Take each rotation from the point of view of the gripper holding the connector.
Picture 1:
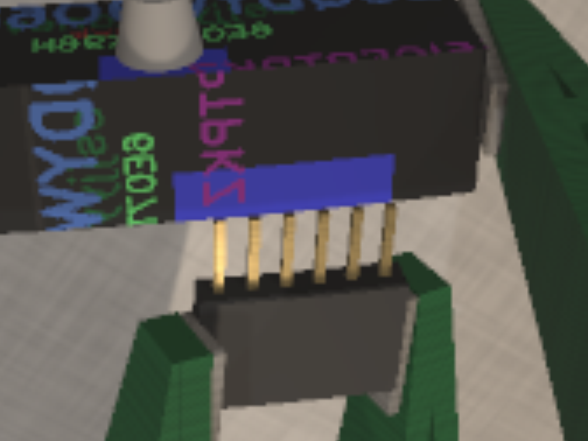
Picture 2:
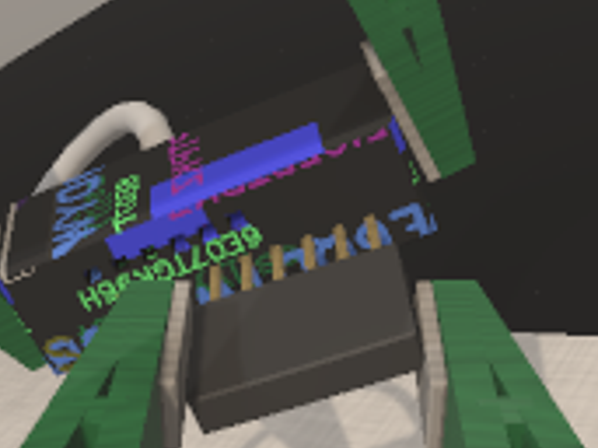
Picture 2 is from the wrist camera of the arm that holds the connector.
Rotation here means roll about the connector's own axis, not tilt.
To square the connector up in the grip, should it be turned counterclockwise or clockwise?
Clockwise

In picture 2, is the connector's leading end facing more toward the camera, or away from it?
Away
